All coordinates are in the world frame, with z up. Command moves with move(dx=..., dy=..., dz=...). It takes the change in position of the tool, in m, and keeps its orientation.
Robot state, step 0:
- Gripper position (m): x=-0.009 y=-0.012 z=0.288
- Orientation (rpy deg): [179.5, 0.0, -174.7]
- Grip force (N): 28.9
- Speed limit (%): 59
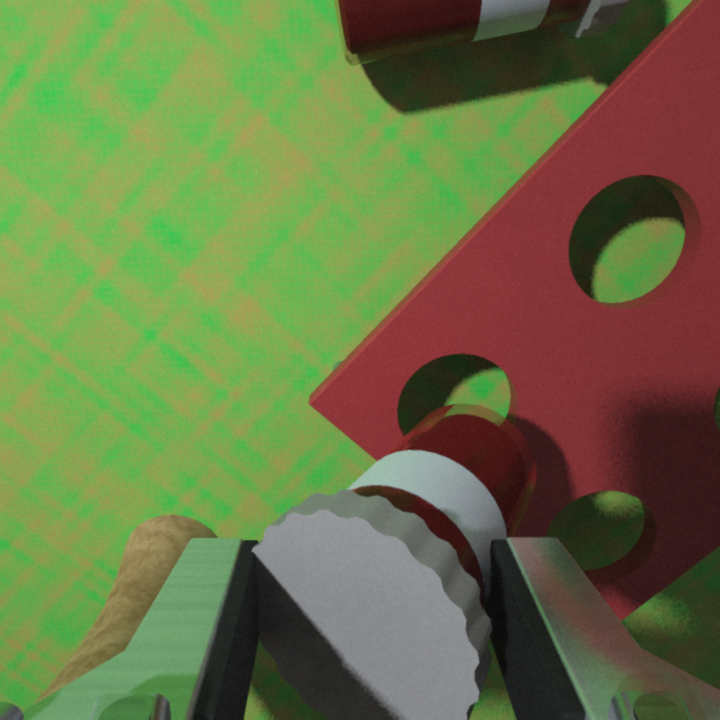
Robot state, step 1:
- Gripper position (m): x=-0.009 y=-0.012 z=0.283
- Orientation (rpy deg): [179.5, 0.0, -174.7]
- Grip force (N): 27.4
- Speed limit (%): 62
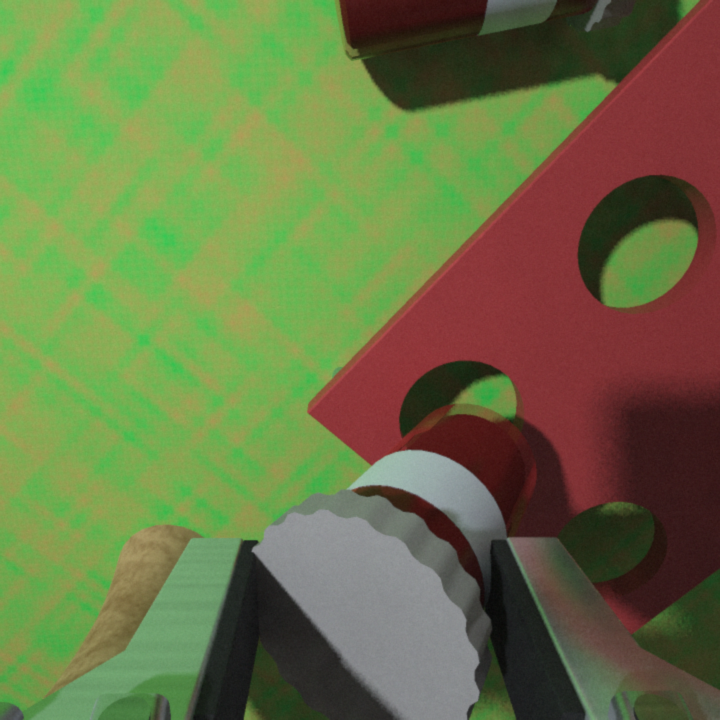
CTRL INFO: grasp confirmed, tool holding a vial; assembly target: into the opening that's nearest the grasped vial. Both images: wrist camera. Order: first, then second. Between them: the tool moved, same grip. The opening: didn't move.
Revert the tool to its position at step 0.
move(dx=0.000, dy=0.000, dz=0.005)
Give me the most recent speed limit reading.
62%
